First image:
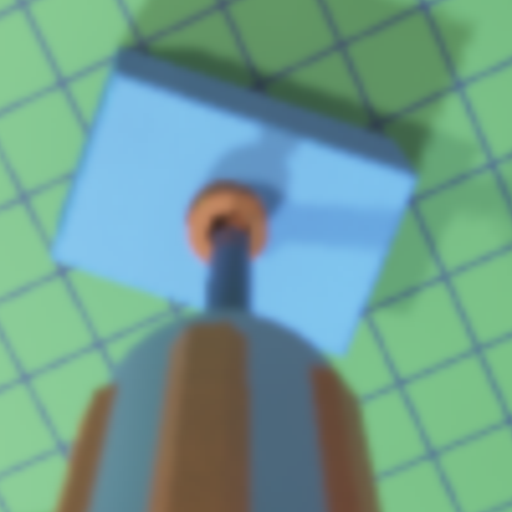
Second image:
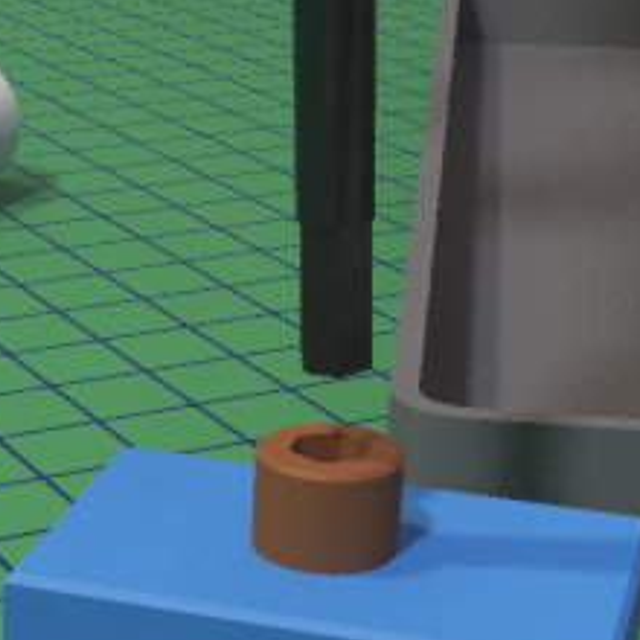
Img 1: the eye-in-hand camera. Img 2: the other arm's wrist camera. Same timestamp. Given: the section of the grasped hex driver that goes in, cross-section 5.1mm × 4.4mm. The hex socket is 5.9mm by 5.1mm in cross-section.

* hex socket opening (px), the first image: (228, 232)
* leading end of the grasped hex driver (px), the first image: (230, 244)
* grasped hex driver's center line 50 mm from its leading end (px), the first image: (226, 380)
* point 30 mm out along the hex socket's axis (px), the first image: (243, 306)
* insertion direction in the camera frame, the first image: [0.05, -0.30, 0.95]
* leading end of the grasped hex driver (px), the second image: (335, 367)
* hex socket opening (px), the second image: (330, 447)
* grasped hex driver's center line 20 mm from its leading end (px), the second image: (334, 59)
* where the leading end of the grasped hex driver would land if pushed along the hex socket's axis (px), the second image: (330, 447)
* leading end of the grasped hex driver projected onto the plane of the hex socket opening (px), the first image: (228, 232)
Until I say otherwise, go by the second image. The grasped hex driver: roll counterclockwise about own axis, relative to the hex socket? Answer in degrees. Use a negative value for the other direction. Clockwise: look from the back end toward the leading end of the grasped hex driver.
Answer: 18
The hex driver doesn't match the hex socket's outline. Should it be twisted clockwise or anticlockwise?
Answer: clockwise
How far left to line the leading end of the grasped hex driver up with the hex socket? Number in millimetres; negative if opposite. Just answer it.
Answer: 0.0
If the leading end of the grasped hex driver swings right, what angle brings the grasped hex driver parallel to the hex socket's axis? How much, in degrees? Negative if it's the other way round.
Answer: -4
